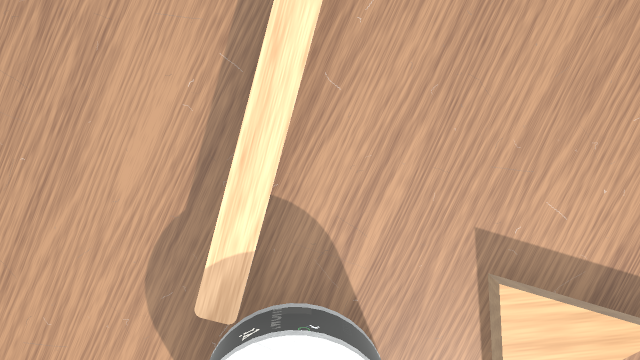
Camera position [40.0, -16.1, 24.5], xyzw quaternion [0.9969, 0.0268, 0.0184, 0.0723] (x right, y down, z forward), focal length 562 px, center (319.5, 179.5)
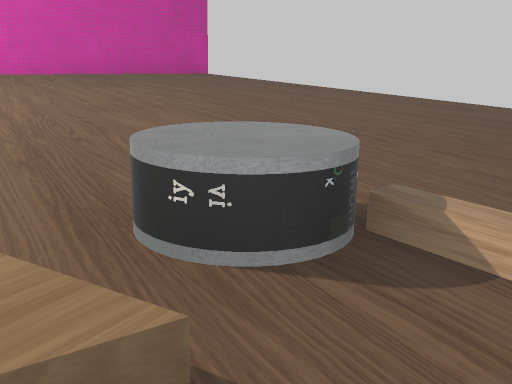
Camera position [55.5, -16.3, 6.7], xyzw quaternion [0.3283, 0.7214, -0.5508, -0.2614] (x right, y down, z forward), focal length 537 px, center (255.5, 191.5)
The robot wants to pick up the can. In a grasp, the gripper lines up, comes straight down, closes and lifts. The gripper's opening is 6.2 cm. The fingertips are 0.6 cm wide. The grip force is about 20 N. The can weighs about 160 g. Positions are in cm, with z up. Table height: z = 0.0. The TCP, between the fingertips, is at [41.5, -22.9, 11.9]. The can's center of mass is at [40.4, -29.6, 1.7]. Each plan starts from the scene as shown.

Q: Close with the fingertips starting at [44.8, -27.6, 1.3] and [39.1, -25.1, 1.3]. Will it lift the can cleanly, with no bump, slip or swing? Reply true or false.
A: false

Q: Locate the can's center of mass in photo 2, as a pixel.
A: [244, 181]

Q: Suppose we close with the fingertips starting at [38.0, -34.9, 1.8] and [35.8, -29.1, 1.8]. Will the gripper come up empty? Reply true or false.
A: true
